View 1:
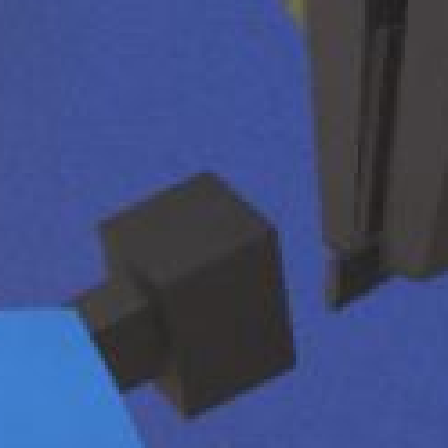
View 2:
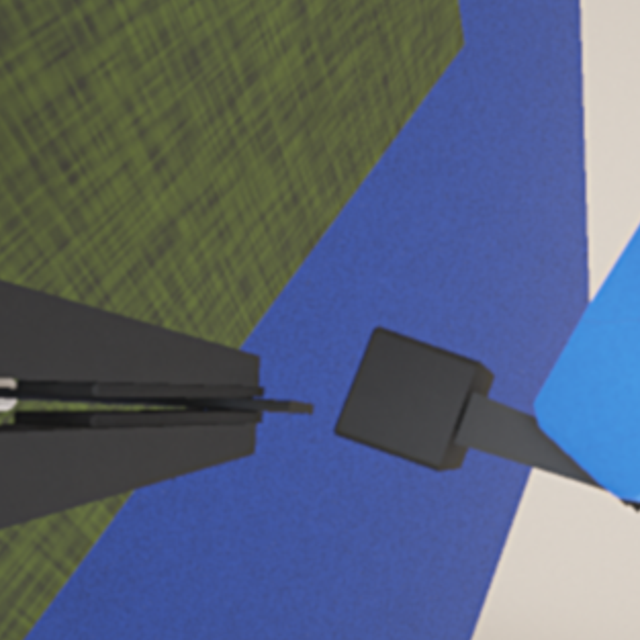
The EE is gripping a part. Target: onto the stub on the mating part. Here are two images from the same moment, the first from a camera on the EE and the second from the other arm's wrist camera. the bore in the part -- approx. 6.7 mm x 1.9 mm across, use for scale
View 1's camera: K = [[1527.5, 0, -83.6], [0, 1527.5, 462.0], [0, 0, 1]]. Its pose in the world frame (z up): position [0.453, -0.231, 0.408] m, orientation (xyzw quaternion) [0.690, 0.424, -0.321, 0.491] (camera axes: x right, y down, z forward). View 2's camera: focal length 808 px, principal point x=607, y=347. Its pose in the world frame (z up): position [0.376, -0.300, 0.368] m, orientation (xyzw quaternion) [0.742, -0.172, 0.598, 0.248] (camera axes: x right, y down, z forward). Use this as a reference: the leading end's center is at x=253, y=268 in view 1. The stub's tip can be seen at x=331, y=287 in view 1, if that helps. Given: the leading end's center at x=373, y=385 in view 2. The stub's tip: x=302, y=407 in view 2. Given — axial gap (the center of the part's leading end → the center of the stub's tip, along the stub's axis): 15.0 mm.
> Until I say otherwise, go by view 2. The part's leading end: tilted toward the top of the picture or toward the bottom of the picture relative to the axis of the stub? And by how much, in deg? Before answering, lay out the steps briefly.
Leading end at x=373, y=385
20 mm back along its center line: x=527, y=439
If it were straight, that would be at x=532, y=391
The difference has a component of 48.3 px toward the bottom of the picture
At about 8.36 px/mm, that's 48.3 / 8.36 = 5.8 mm
Its tail end leans asin(5.8 / 20) = 17° that way, so its leading end points toward the top of the picture
Answer: Up, 17°
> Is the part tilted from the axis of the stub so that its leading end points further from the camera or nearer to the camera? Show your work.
If it were straight, the part would be seen about 65° from end-on
It's seen about 75° from end-on
Its tail end leans 75 - 65 = 10° further from the camera, so its leading end points nearer to the camera
Answer: Nearer
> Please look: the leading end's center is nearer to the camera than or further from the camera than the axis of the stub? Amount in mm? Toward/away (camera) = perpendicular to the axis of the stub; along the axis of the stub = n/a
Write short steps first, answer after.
View 2: leading end at x=373, y=385, stub at x=302, y=407
View 1: leading end at x=253, y=268, stub at x=331, y=287
Let g be the gap along the axis, d the offset away from view 2's camera, and s the offset downward in view 2
s ≈ -3.3 mm
In view 2 it looks 7.9 mm out along the axis: 0.87 g + 0.5 d + 0.01 s = 7.9
In view 1 it looks -5.5 mm across the axis (down is positive): 0.75 d - 0.66 s = -5.5
Solving: g = 15.0 mm, d = -10.2 mm
Answer: Nearer, 10.2 mm
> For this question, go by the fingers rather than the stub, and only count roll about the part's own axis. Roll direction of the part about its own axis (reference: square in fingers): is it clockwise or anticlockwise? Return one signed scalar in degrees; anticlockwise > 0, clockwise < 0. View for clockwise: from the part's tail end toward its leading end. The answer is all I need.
4
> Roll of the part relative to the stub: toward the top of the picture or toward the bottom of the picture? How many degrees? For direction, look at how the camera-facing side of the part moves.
0°
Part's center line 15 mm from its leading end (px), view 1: x=119, y=335
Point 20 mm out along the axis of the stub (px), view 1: x=199, y=365
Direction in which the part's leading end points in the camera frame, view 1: [0.89, -0.45, 0.09]
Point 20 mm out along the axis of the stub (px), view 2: x=440, y=414
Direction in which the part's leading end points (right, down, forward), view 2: [-0.94, -0.33, 0.01]
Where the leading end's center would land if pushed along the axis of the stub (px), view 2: x=260, y=380
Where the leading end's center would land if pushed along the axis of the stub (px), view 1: x=356, y=209
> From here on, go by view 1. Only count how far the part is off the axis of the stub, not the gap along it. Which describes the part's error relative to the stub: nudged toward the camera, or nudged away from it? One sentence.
It's nudged toward the camera.
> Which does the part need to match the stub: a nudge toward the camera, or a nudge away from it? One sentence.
It needs a nudge away from the camera.
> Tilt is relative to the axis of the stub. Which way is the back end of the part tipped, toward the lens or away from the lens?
Away from the lens
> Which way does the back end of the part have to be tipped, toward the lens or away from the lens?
Toward the lens
